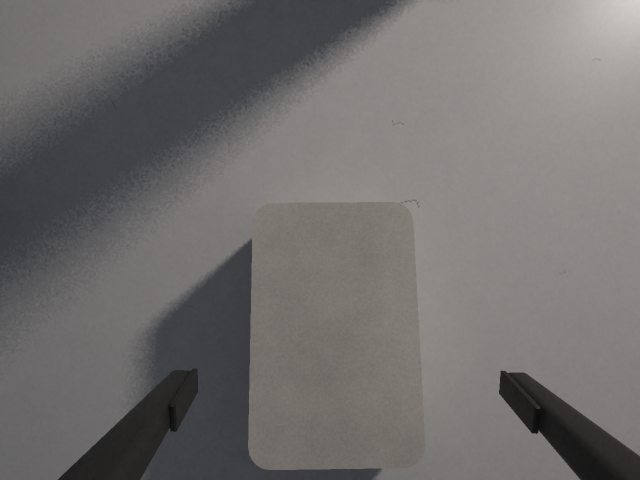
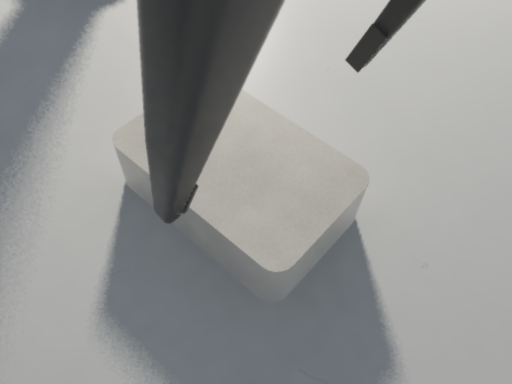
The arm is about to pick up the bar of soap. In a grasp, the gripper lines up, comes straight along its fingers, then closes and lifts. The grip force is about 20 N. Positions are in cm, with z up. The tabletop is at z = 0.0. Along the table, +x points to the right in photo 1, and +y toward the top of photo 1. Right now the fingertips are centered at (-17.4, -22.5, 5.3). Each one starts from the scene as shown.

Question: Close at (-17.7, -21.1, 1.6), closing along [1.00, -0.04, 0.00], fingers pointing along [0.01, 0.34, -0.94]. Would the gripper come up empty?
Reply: No.

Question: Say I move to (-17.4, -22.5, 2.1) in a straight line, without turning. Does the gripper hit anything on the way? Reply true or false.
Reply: false

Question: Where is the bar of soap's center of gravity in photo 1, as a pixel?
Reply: (333, 328)
